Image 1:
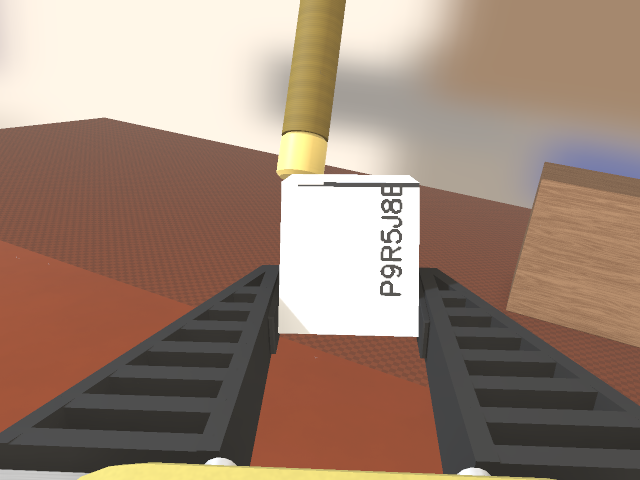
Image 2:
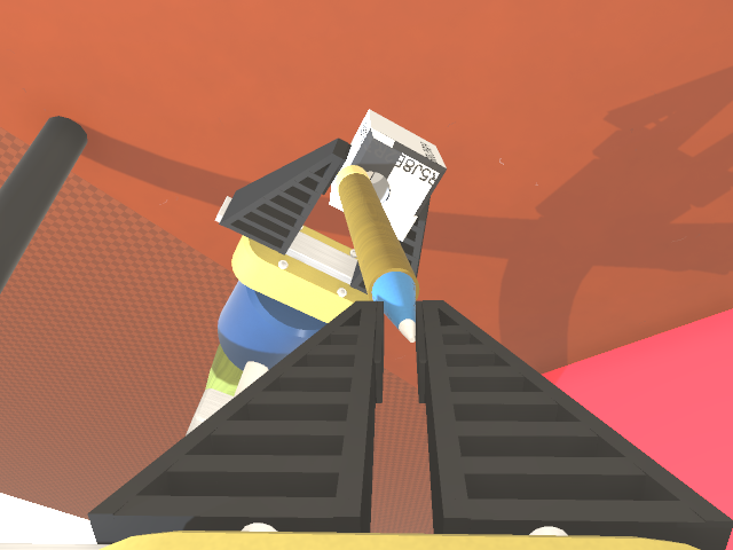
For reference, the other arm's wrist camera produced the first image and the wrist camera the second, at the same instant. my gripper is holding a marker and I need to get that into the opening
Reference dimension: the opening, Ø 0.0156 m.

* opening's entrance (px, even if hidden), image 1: (329, 182)
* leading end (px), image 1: (299, 179)
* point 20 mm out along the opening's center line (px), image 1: (331, 110)
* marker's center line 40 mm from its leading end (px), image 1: (317, 41)
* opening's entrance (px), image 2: (370, 190)
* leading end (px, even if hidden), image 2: (352, 180)
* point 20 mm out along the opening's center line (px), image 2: (371, 207)
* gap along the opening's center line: 1 mm
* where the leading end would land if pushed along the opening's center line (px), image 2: (352, 180)
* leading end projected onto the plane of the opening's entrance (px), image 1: (299, 181)
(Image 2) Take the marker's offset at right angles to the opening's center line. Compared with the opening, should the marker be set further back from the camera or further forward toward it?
Further back
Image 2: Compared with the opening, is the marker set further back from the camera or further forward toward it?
Further forward
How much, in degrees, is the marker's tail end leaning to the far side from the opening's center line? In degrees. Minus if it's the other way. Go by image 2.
0.0
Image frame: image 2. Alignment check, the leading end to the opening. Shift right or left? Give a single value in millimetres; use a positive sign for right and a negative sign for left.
7
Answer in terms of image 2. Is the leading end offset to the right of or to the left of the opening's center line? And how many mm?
left, 7 mm
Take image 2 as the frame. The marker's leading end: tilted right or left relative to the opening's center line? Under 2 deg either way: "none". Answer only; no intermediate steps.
left
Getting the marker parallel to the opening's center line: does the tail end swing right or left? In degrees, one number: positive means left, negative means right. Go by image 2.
6.8
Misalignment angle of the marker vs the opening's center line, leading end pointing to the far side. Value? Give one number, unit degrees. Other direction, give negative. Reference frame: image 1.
-2.9
